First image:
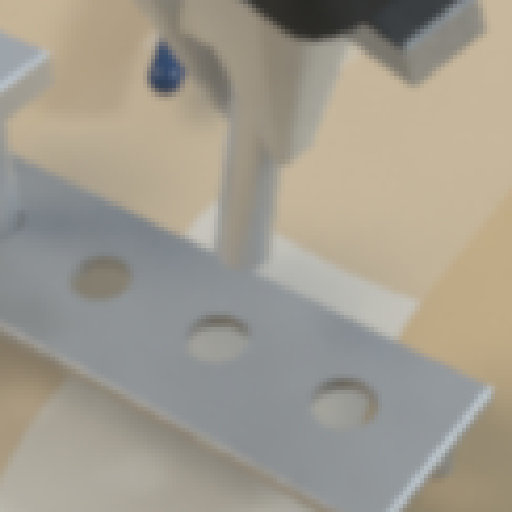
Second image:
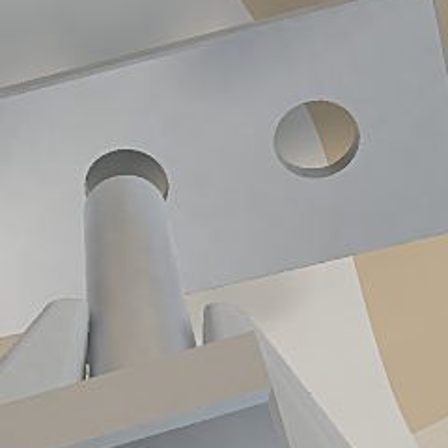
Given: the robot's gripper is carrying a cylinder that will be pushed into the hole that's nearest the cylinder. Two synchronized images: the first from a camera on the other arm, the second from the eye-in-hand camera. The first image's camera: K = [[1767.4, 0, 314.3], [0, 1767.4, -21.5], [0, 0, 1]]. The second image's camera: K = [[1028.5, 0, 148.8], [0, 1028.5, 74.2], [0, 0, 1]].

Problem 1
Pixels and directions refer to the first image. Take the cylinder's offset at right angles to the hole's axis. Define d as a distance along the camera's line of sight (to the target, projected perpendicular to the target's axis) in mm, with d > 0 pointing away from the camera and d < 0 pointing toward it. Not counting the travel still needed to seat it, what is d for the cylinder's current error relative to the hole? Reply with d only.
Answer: 2.5
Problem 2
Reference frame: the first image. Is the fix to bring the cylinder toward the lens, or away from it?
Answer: Toward the lens, 2.5 mm.
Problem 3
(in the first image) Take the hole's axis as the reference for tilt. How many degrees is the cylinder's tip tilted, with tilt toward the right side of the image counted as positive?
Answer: -7°
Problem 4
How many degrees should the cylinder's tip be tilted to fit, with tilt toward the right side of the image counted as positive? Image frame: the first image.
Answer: 7°
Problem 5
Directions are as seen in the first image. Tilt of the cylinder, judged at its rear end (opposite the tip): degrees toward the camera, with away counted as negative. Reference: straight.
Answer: 2°
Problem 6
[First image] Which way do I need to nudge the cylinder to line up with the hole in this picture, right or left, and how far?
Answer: Left, 3.9 mm
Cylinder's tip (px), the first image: (241, 255)
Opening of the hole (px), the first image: (217, 338)
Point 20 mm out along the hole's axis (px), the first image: (212, 234)
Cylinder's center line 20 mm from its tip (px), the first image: (255, 148)
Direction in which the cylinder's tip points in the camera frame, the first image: [-0.11, 0.81, 0.57]
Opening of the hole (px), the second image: (126, 187)
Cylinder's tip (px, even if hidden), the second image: (124, 209)
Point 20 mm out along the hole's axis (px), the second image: (119, 285)
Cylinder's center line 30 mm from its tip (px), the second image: (146, 383)
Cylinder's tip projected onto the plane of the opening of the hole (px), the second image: (128, 150)
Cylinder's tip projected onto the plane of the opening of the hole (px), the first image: (244, 324)
